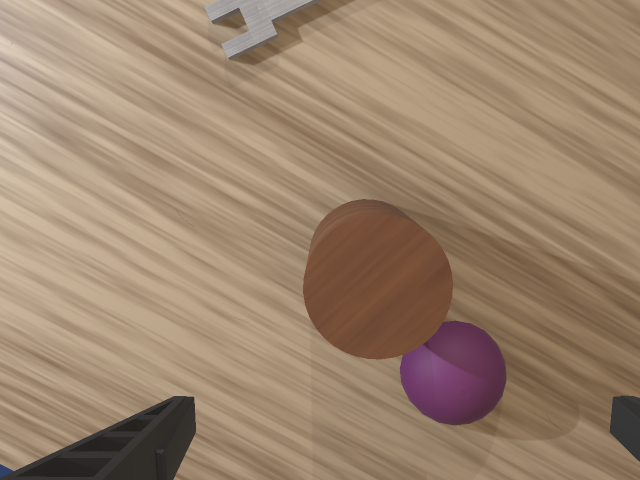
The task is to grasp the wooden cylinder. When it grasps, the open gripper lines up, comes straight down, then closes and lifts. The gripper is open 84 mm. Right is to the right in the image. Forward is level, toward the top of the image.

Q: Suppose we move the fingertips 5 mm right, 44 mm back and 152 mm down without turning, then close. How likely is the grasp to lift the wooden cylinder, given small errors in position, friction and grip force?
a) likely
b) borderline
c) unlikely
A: c

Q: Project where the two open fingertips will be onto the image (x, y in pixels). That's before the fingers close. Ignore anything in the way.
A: (285, 344) and (449, 344)
